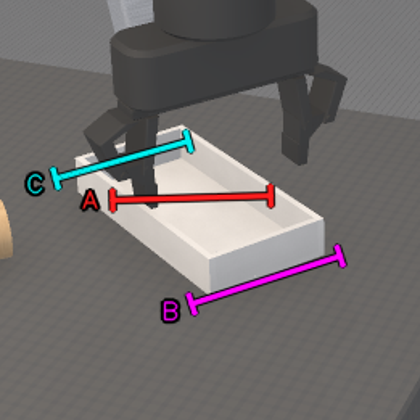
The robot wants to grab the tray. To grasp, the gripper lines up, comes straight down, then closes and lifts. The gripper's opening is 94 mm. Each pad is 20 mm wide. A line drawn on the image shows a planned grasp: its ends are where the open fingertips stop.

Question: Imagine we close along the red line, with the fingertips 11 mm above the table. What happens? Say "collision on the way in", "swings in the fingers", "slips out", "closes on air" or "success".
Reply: collision on the way in
